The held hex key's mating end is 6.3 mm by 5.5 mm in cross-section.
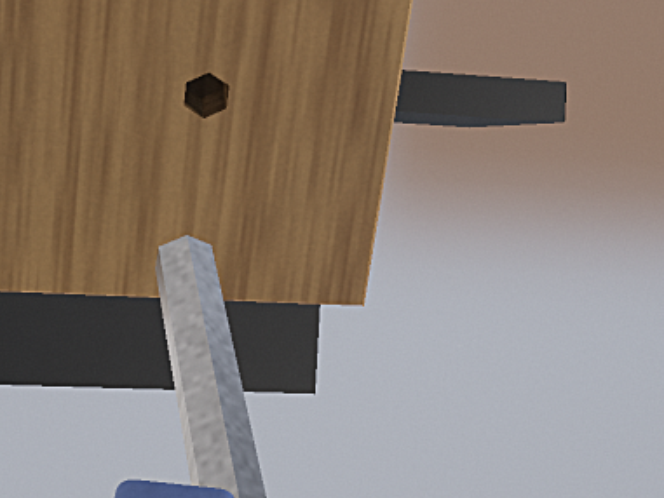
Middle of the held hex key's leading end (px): (182, 254)
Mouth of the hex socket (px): (206, 95)
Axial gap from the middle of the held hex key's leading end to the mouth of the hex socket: 45 mm
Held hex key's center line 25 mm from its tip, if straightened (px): (195, 399)
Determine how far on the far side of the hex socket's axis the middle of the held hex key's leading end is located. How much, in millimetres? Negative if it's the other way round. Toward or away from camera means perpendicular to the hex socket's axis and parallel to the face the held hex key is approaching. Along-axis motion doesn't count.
-1
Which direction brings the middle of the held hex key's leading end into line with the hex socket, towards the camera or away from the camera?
Away
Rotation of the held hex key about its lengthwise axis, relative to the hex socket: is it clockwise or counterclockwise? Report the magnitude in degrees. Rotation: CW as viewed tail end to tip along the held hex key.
0°
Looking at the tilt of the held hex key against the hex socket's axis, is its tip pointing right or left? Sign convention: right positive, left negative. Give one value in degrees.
-4
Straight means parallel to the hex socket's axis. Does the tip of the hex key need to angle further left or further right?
Further right
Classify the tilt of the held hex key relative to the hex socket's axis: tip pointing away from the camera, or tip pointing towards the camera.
Towards
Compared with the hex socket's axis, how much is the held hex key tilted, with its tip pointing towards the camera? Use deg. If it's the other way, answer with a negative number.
18
